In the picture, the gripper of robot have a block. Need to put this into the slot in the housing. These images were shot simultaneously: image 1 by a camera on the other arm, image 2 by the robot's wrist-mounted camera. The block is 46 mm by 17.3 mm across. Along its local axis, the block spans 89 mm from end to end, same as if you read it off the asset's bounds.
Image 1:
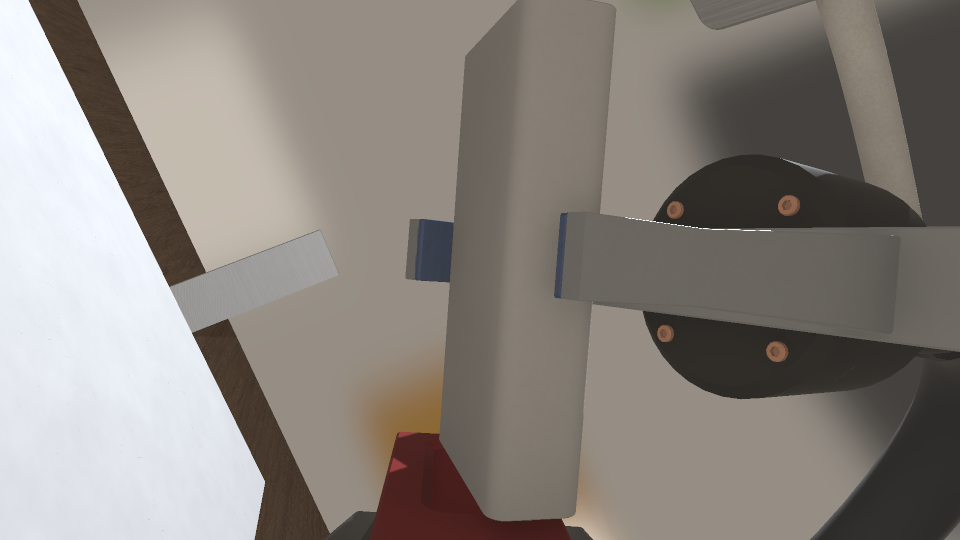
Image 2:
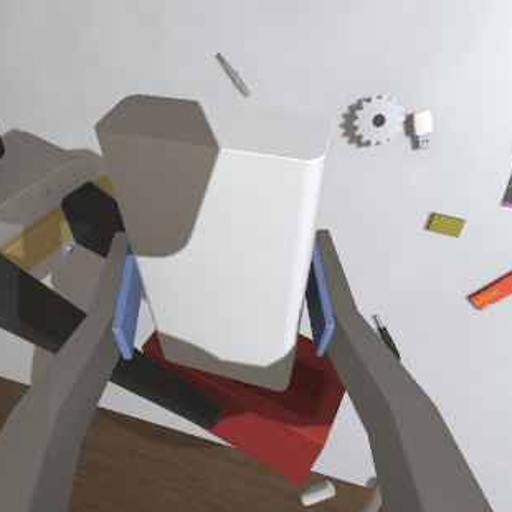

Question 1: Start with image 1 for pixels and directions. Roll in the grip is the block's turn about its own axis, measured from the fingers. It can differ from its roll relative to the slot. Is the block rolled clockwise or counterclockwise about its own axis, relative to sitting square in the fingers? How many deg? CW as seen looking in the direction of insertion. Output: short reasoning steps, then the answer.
Across its tip, its midline runs from [457, 472] to [537, 469]
Square in the fingers, that would run from [463, 477] to [531, 465]
So it's rolled about 19° clockwise
Answer: Clockwise, 19 degrees
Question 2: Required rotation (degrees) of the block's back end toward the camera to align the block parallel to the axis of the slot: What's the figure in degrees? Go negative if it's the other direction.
-3
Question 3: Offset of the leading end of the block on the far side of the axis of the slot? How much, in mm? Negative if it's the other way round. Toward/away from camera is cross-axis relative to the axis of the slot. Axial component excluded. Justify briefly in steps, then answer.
Image 1: tip at [498, 470], slot at [472, 470]
Image 2: tip at [228, 354], slot at [261, 363]
Let g be the gap along the axis, d the offset away from image 1's camera, and s the offset to the right in image 1
s ≈ 5.5 mm
In image 1 it looks 0.3 mm out along the axis: 0.95 g + 0.3 d - 0.01 s = 0.3
In image 2 it looks -11.9 mm across the axis (right is positive): 0.91 d - 0.41 s = -11.9
Solving: g = 3.7 mm, d = -10.6 mm
Answer: -10.6
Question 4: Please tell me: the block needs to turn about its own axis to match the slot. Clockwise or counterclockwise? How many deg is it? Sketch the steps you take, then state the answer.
Across its tip, its midline runs from [457, 472] to [537, 469]
Matched to the slot, that would run from [456, 469] to [539, 472]
So it's rolled about 12° counterclockwise
Answer: Clockwise, 12 degrees
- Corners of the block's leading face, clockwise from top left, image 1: [436, 436], [505, 435], [582, 518], [488, 523]
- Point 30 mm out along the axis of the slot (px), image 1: [482, 337]
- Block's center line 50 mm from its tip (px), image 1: [516, 231]
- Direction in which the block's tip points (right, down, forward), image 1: [-0.07, 1.00, 0.06]
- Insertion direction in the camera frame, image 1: [-0.07, 1.00, 0.01]
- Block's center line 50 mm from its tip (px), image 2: [222, 259]
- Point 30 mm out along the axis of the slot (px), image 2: [267, 317]
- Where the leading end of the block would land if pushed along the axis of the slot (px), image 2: [228, 359]
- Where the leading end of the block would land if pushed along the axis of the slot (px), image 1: [497, 488]
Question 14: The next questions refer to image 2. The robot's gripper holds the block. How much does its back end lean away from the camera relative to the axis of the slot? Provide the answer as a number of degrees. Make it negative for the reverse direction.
1
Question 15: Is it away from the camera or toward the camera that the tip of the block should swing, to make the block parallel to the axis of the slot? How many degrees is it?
Away, 1 degree
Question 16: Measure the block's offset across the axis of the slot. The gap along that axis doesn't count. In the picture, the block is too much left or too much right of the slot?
Too much left
